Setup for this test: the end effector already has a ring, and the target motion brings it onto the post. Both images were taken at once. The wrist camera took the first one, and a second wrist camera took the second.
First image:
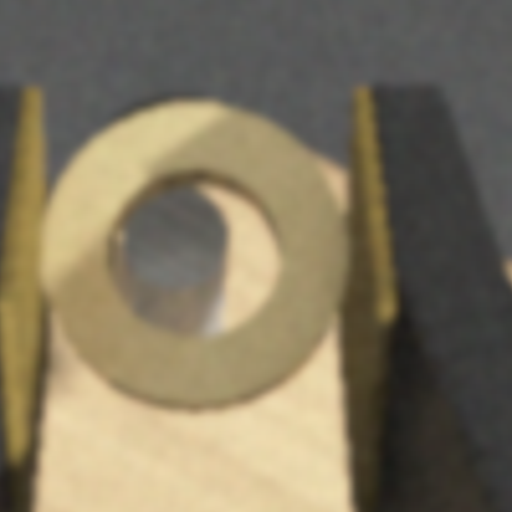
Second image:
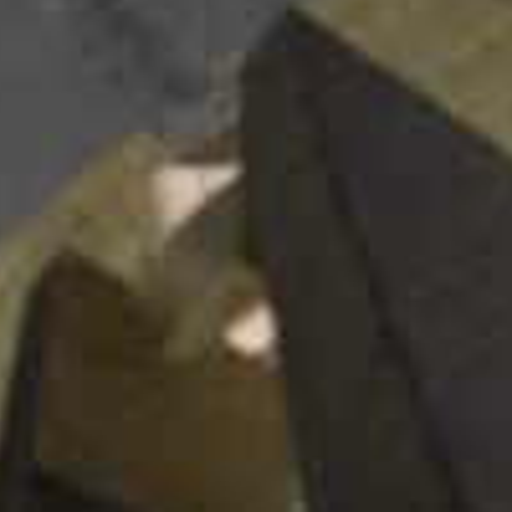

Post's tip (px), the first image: (176, 236)
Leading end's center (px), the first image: (195, 267)
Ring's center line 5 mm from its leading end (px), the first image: (193, 251)
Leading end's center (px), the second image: (230, 218)
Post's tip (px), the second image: (203, 115)
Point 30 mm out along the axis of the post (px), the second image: (445, 422)
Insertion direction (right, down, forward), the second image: [-0.60, -0.77, 0.22]
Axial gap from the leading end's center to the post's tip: 8 mm
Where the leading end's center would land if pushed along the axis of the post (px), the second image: (163, 133)
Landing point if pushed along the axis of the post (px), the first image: (195, 289)
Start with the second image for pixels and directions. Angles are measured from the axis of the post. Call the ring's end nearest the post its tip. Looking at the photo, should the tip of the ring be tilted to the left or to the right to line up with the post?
To the right.
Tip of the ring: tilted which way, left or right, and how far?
2° to the left
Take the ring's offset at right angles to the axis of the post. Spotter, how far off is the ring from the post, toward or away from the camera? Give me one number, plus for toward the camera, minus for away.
+3 mm
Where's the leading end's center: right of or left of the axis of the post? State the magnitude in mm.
3 mm left
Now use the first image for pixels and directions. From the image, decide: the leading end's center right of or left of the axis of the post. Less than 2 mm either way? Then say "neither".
neither
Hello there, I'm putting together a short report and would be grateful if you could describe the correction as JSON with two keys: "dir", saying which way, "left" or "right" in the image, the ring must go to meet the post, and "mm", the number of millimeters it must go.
{"dir": "left", "mm": 1}
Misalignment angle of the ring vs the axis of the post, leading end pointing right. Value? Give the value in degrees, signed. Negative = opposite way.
1
